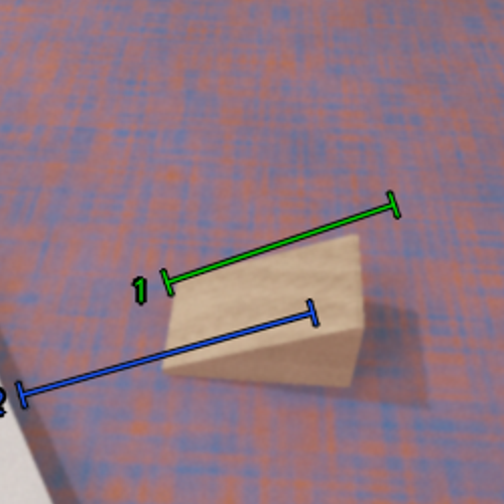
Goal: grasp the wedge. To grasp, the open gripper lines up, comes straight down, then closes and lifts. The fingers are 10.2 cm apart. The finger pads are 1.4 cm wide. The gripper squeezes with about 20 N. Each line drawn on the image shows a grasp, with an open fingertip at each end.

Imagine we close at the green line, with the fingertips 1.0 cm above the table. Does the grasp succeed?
No.
